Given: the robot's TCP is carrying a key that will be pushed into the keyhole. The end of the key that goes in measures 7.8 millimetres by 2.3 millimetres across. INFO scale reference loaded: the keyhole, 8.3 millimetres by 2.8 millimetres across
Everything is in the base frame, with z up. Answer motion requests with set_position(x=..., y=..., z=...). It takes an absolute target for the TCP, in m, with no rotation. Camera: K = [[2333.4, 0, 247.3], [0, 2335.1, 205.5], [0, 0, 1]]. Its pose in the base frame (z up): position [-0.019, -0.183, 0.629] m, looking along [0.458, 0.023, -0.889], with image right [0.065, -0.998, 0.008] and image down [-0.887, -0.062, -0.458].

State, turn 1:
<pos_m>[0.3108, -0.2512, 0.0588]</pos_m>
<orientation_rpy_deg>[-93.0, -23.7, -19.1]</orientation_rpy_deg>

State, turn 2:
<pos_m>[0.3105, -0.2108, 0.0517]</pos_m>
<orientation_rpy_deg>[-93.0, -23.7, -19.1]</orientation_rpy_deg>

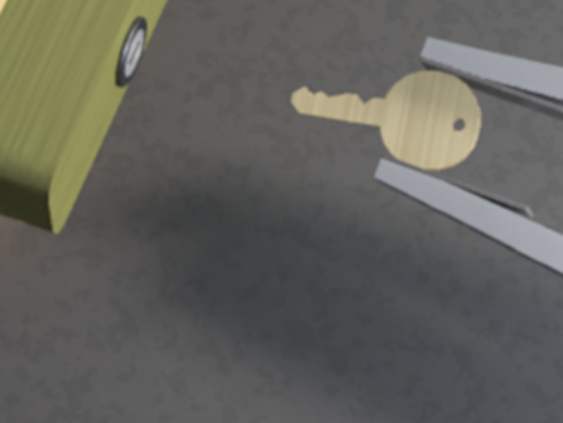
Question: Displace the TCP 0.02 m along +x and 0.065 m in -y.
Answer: set_position(x=0.3305, y=-0.2758, z=0.0517)
